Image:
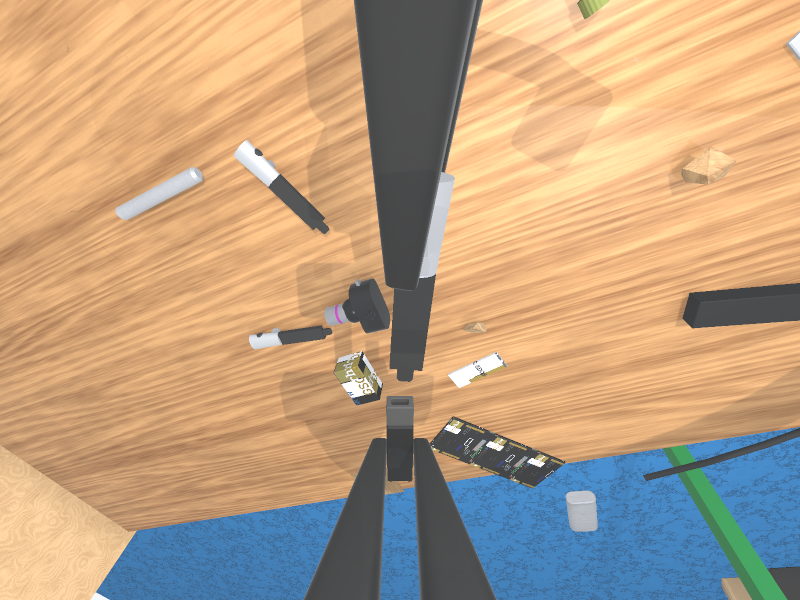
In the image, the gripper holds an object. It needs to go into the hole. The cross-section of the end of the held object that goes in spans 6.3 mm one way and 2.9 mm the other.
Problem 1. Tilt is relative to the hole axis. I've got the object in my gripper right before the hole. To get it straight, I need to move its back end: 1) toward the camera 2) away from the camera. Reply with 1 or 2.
2

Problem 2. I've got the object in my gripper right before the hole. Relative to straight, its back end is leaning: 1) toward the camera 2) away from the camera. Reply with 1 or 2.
1

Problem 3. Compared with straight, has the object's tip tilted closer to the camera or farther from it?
Farther from the camera.

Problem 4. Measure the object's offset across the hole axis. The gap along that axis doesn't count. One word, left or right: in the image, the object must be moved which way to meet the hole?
left

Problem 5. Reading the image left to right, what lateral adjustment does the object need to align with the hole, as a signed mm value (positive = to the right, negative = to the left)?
-1.8 mm

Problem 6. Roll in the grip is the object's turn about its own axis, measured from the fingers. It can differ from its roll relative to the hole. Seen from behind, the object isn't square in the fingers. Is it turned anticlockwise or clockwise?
anticlockwise

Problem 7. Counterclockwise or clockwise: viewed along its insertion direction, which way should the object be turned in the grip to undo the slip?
It should be turned clockwise in the grip.

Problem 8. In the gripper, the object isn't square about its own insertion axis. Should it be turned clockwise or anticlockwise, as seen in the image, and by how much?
clockwise, 9°

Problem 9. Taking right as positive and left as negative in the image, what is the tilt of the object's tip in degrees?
-4°

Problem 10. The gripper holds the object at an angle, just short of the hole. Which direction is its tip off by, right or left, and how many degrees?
Left, 4 degrees

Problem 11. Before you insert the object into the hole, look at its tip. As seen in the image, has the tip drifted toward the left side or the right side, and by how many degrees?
The left side, 4 degrees
